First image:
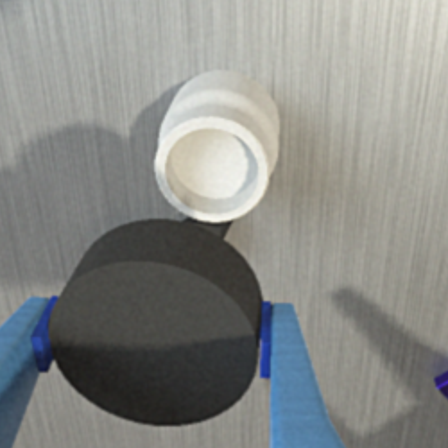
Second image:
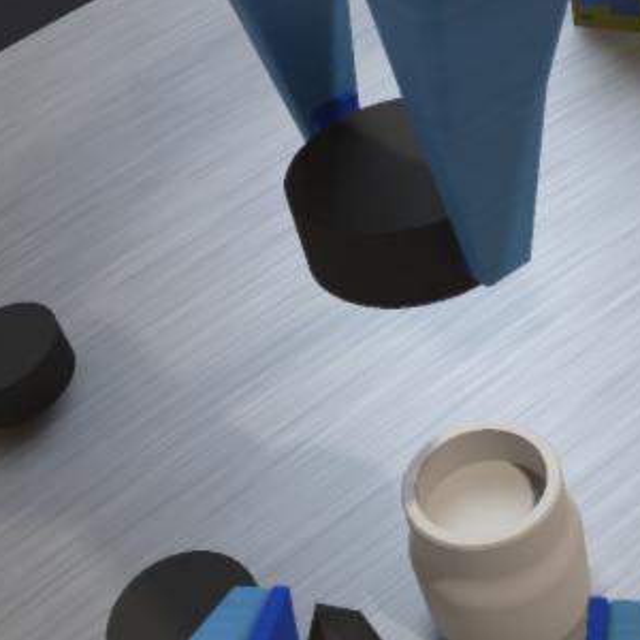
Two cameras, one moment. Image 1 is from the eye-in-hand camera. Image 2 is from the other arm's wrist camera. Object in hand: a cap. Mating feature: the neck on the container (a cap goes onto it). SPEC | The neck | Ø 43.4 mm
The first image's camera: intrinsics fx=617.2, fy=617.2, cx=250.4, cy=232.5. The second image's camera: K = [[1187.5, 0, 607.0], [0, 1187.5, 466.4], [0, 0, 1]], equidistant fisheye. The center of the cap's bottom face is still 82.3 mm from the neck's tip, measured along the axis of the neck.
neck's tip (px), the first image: (211, 172)
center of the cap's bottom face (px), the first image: (168, 301)
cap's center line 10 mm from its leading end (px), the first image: (160, 325)
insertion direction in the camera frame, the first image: [0.05, -0.51, 0.86]
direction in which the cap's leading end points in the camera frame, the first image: [0.08, -0.49, 0.87]
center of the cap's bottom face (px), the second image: (418, 232)
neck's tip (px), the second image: (480, 480)
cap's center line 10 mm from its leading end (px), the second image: (409, 195)
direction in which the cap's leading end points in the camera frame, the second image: [0.08, 0.65, 0.76]
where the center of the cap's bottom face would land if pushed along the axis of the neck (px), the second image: (478, 473)
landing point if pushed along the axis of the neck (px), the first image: (205, 169)
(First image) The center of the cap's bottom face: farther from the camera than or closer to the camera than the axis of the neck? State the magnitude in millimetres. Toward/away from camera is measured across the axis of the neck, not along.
1 mm closer
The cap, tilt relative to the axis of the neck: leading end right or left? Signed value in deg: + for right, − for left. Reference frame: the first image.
1.5
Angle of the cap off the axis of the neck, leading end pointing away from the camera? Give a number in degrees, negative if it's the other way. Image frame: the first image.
0.4
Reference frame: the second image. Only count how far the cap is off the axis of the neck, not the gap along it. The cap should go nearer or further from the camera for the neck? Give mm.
Nearer, 3 mm.
